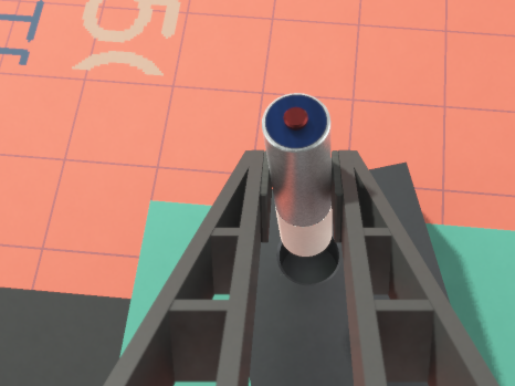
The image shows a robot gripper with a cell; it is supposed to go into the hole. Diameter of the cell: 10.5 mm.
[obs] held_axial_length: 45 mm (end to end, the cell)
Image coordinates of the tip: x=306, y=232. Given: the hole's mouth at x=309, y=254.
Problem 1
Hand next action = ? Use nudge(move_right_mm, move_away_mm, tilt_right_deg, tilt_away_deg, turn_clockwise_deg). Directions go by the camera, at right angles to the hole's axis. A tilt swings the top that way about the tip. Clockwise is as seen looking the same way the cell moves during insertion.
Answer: nudge(0.6, 0.2, 2, -2, 0)
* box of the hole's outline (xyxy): [279, 226, 339, 283]
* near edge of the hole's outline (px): x=309, y=283
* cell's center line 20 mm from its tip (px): x=302, y=189
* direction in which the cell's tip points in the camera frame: [0.04, 0.46, 0.89]
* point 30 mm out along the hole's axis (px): x=308, y=199
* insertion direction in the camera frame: [0.01, 0.43, 0.90]
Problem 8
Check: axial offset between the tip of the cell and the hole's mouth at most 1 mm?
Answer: no
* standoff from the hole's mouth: 14 mm
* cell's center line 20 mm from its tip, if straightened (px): x=305, y=192
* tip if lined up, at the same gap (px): x=309, y=231
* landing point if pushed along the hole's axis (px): x=306, y=255
